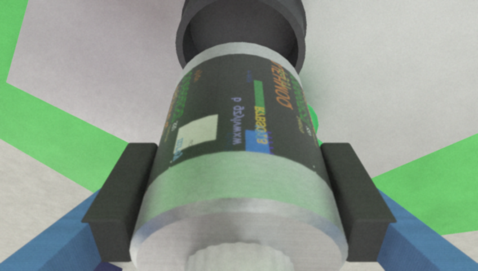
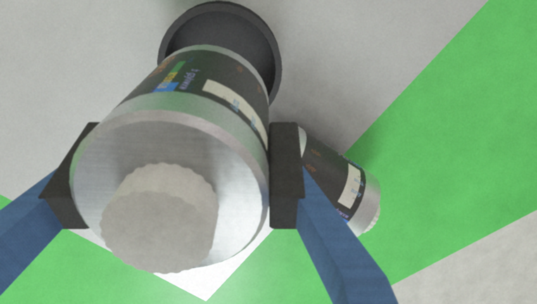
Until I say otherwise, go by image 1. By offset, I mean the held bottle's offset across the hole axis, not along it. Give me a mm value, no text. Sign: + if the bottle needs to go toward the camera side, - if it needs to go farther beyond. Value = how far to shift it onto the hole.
-8
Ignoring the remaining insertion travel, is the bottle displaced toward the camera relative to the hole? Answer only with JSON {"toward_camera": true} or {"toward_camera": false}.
{"toward_camera": true}
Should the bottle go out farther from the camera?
Yes
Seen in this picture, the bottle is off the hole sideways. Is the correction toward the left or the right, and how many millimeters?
Toward the left, 3 mm
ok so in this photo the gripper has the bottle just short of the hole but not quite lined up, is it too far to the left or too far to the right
too far to the right
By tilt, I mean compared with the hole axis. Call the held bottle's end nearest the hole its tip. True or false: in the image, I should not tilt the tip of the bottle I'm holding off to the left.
True
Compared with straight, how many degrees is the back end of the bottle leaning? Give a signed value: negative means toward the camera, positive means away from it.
-7.6°
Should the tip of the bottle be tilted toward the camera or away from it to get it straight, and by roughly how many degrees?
Toward the camera, 7.6°
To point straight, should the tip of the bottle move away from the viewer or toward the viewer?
toward
